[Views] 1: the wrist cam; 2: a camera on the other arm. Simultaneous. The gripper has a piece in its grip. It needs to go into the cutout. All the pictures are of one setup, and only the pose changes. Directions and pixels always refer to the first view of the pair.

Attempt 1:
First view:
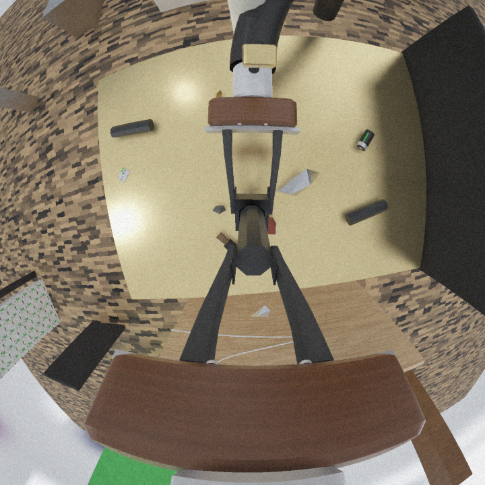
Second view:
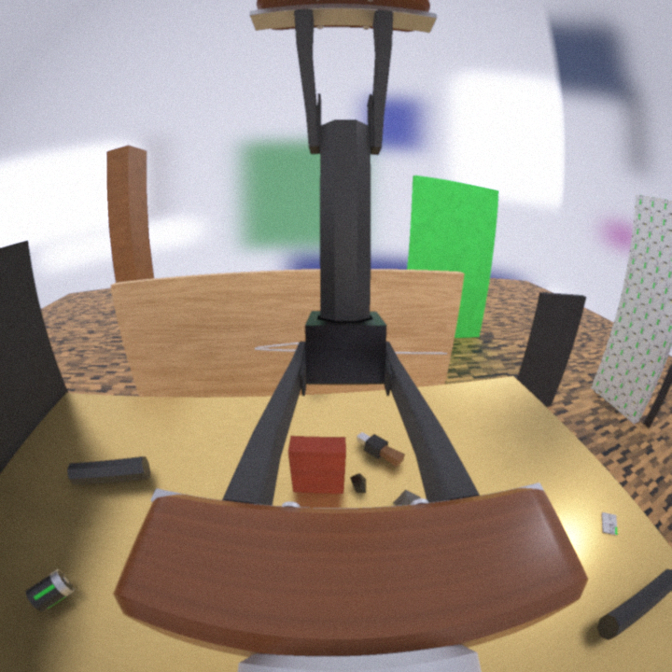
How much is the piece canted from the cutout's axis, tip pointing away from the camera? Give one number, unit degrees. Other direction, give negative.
0
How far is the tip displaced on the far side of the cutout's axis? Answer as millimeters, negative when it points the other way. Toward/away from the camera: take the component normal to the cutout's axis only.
0.0
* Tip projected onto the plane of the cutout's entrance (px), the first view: (251, 215)
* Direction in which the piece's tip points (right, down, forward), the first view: [0.03, -0.43, 0.90]
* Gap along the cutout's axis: 1.0 mm

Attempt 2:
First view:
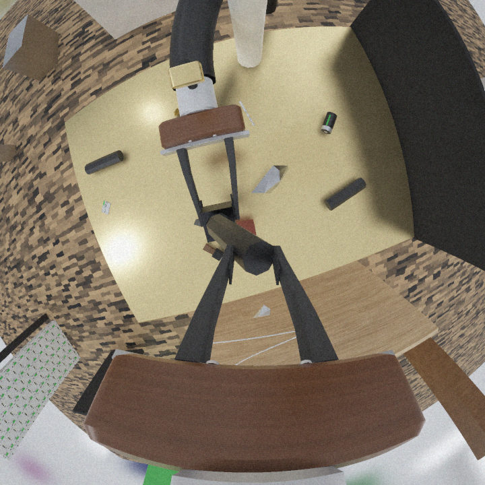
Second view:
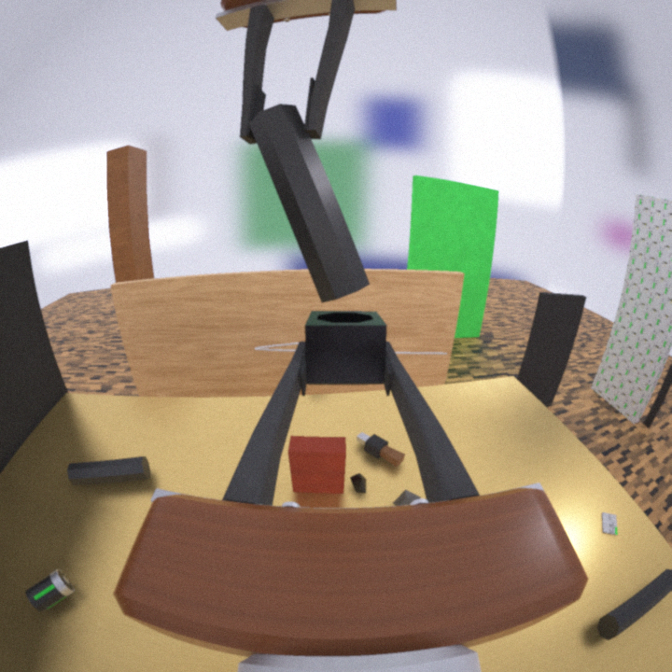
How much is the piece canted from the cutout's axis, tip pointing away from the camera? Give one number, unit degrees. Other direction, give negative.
9
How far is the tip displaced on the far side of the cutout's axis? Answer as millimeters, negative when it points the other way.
-4.4
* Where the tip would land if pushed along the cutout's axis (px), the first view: (218, 221)
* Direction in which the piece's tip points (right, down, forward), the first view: [-0.40, -0.30, 0.87]
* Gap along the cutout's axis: 15.1 mm

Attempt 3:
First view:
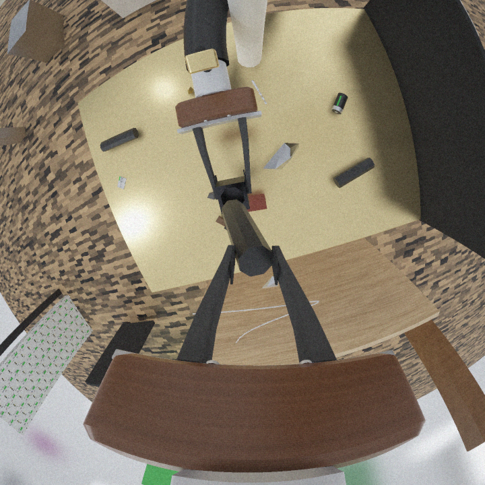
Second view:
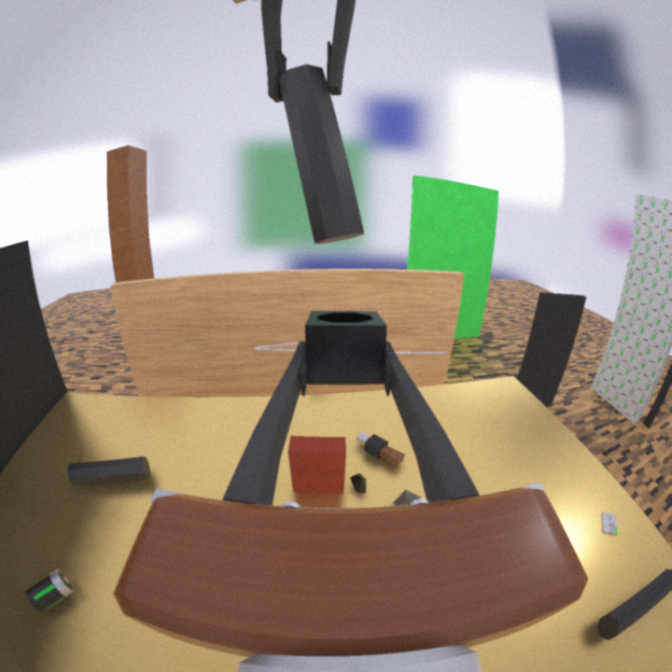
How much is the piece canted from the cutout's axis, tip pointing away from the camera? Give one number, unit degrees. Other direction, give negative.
3
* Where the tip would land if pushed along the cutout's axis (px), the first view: (234, 198)
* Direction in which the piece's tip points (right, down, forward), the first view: [-0.20, -0.49, 0.85]
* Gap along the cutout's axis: 45.6 mm

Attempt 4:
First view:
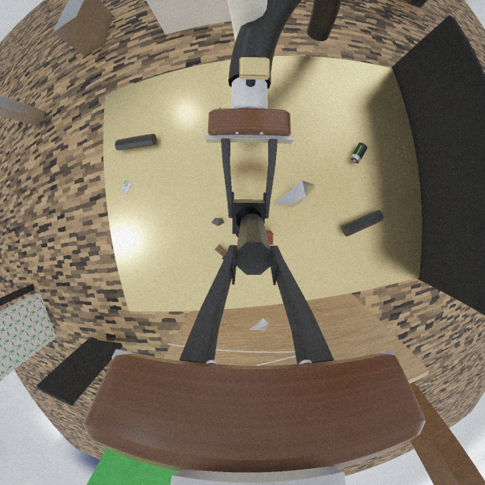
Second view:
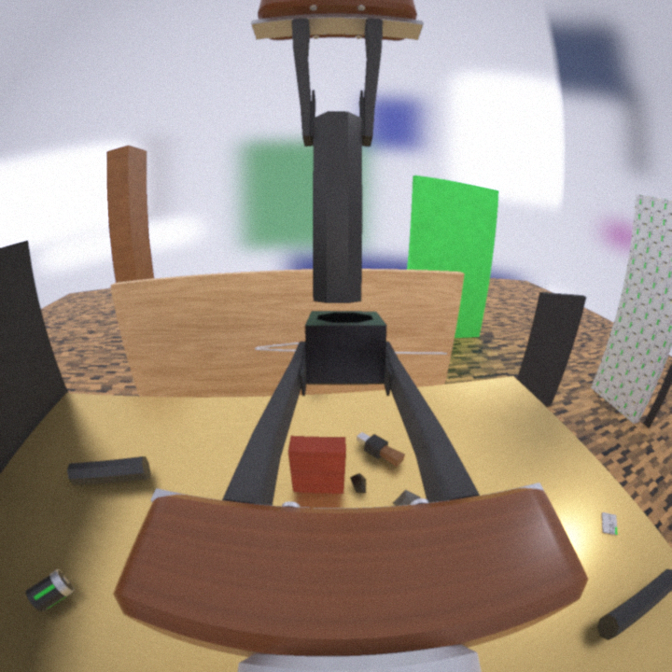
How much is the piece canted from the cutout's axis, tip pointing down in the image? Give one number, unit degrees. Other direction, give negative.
0
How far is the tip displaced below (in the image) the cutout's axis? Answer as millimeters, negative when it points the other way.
5.5
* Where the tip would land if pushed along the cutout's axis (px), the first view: (251, 222)
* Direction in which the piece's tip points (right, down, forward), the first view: [0.03, -0.32, 0.95]
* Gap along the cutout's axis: 9.4 mm

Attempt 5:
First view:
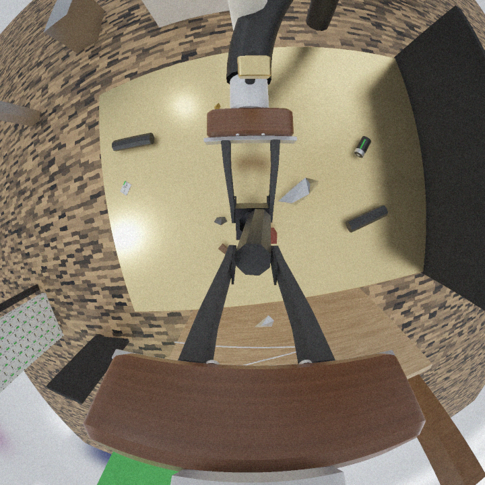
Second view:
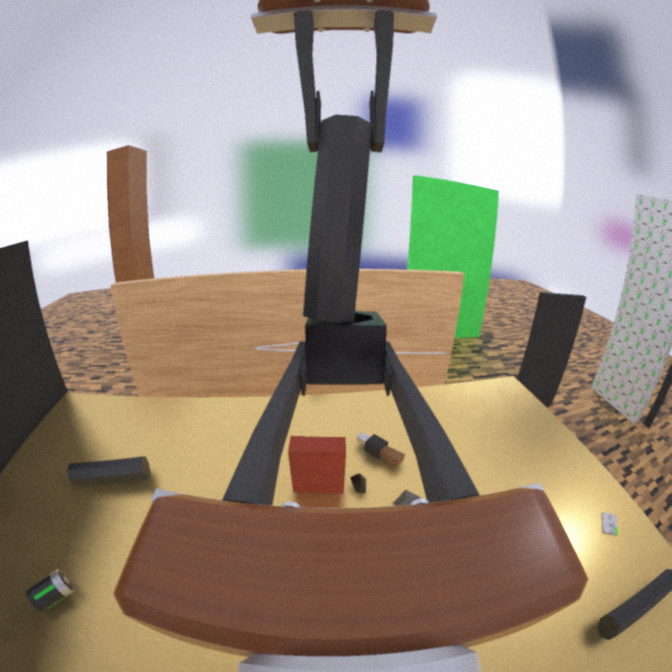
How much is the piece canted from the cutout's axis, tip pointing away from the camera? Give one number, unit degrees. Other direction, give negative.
0
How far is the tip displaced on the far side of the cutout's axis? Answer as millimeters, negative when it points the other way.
-5.5
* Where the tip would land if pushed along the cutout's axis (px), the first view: (259, 219)
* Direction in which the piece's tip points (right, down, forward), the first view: [0.12, -0.38, 0.92]
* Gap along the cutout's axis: 1.5 mm

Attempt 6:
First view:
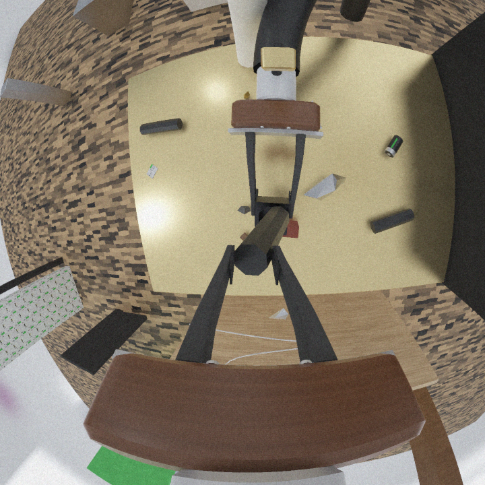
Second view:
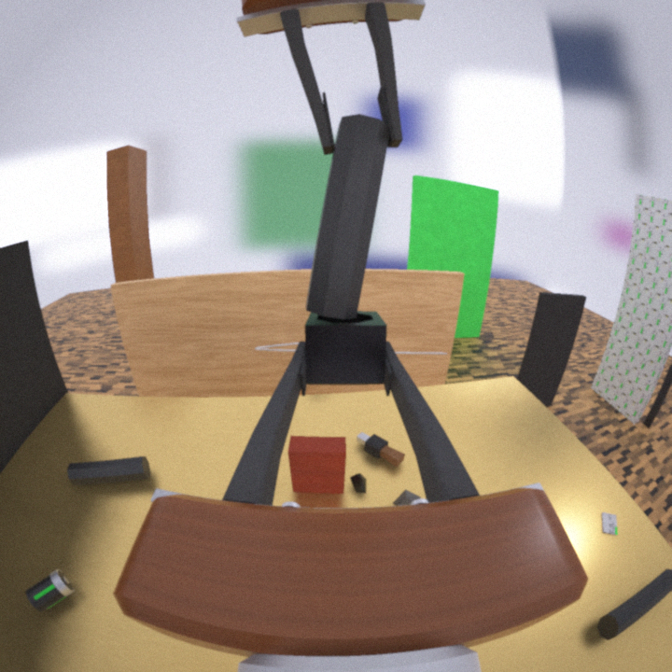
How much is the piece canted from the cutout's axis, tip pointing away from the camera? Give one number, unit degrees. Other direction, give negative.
-1
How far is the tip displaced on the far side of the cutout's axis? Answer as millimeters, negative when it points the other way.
-4.5
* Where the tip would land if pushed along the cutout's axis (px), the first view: (278, 216)
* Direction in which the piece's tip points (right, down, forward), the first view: [0.34, -0.41, 0.85]
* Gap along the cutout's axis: 3.6 mm
